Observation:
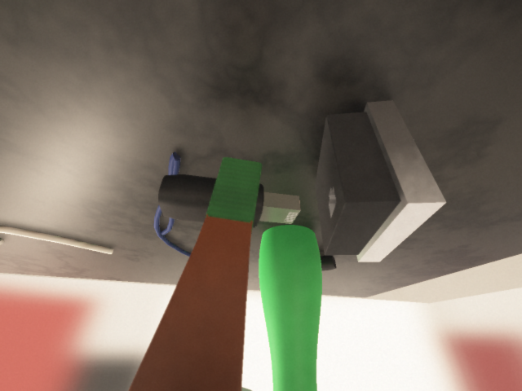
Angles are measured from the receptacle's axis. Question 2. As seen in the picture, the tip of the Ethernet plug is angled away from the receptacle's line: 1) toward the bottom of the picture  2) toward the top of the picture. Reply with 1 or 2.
1
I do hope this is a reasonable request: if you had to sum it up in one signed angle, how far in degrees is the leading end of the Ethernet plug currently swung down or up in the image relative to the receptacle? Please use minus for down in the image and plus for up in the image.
-7.8°
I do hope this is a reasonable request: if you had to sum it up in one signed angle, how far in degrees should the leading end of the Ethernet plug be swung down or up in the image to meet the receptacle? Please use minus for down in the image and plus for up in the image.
+7.8°
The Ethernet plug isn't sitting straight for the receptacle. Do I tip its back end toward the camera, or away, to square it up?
Away
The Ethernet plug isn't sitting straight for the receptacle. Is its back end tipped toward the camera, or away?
Toward
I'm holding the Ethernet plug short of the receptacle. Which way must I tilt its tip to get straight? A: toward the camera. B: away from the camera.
A
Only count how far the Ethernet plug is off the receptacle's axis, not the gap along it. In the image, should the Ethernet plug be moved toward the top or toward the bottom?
Top
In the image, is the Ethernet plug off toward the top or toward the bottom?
Bottom
